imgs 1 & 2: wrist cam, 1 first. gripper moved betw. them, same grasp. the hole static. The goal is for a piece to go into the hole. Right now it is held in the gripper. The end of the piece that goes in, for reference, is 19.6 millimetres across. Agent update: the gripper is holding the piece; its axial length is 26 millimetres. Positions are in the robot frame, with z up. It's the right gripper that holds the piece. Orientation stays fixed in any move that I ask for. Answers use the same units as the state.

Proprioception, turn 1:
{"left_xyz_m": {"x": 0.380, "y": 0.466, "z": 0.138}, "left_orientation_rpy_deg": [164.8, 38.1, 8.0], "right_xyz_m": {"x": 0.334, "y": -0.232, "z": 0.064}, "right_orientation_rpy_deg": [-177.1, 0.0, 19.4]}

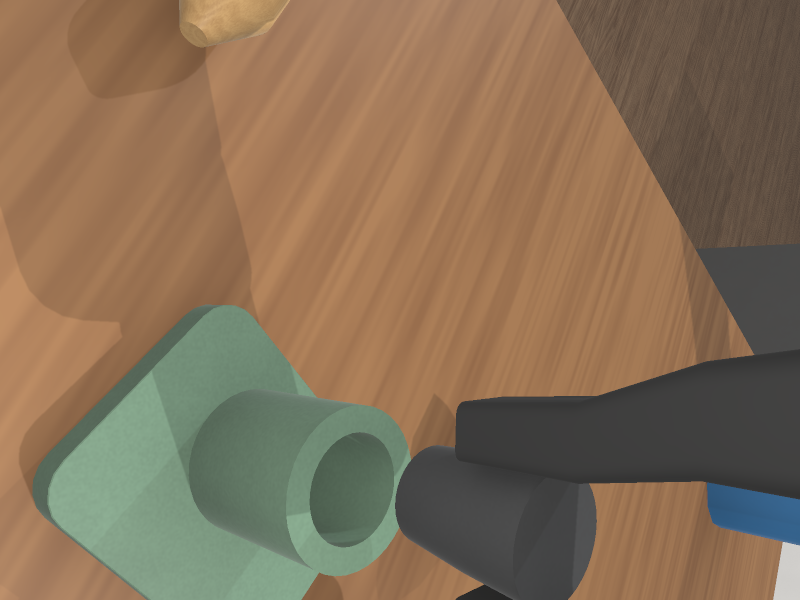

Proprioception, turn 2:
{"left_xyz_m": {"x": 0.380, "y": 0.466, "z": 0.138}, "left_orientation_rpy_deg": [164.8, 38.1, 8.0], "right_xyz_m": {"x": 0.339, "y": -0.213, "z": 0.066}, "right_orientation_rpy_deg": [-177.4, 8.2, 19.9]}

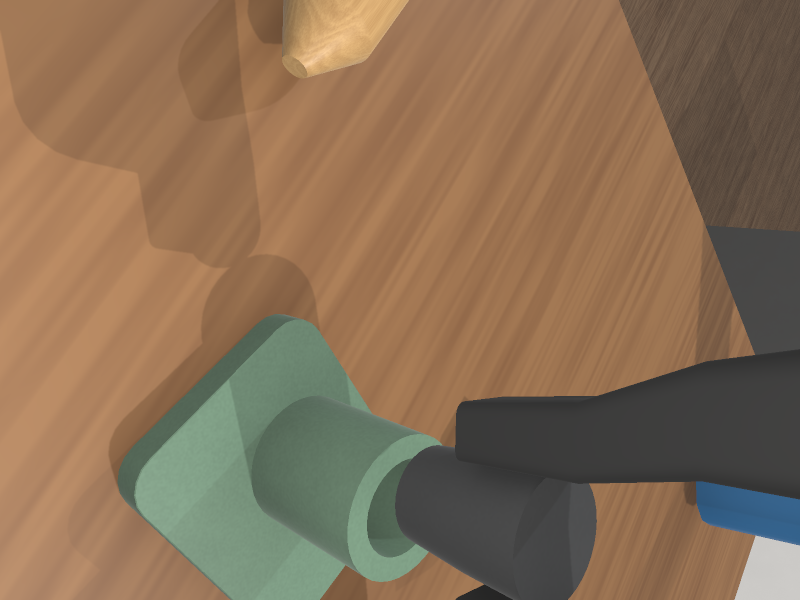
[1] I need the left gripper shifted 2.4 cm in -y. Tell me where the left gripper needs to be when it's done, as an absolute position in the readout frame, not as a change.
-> {"x": 0.380, "y": 0.442, "z": 0.138}
